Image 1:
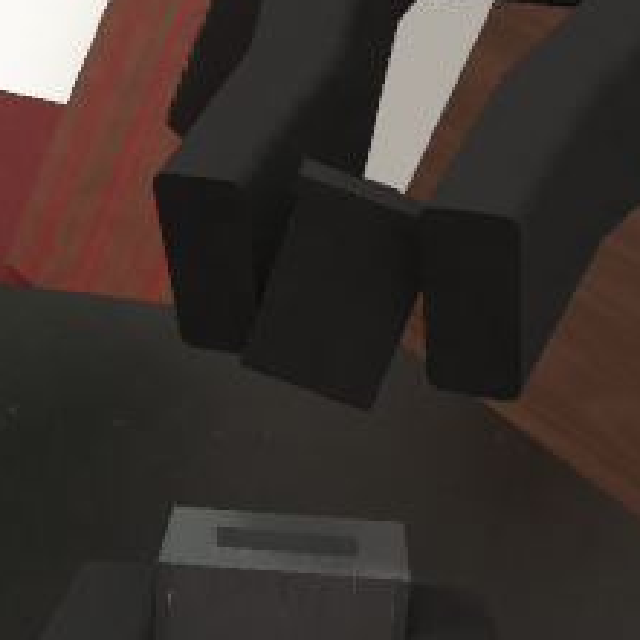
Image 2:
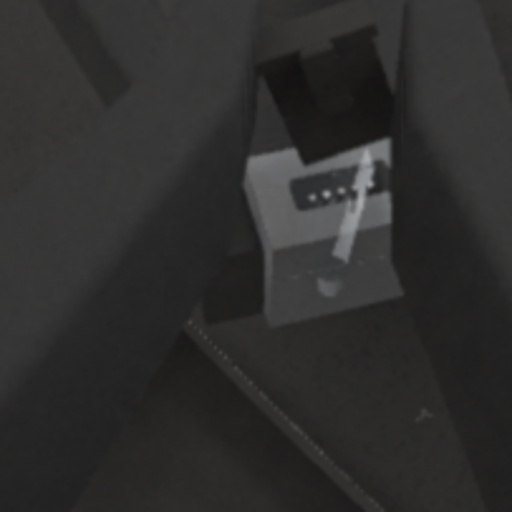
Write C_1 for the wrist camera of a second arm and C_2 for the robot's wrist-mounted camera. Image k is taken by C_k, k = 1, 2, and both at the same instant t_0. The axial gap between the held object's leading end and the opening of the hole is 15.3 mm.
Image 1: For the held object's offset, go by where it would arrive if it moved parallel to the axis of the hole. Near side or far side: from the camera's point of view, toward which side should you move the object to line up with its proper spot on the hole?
Near side

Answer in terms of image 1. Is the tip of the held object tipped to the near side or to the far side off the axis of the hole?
far side

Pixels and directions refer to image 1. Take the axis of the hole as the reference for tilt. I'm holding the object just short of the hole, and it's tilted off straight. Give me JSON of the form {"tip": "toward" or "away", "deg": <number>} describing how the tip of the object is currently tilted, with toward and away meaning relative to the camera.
{"tip": "away", "deg": 11}

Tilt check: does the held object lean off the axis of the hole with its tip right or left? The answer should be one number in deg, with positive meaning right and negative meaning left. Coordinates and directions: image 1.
-15

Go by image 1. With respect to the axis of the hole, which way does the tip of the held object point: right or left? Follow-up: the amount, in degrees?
15° left

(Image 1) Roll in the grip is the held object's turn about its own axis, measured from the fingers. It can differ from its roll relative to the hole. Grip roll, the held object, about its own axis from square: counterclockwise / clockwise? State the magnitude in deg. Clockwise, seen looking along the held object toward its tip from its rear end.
17° counterclockwise

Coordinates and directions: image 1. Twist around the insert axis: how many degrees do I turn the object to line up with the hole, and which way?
3°, counterclockwise

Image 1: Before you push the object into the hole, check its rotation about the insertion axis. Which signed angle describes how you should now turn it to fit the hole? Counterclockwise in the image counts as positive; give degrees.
+3°
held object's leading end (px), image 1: (306, 380)
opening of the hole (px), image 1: (286, 541)
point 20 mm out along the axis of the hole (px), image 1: (301, 338)
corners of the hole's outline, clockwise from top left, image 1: (216, 526), (358, 536), (359, 557), (212, 546)
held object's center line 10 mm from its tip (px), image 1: (342, 287)
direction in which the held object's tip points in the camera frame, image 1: [-0.32, 0.82, 0.47]
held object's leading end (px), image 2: (350, 138)
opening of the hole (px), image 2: (342, 185)
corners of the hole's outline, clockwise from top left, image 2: (286, 180), (384, 158), (397, 189), (297, 212)
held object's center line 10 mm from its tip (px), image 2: (329, 85)
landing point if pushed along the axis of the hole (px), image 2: (342, 202)
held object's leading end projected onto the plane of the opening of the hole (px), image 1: (294, 532)

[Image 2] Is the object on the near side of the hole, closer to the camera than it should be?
Yes

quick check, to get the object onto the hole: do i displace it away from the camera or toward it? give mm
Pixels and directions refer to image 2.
away from the camera, 3 mm
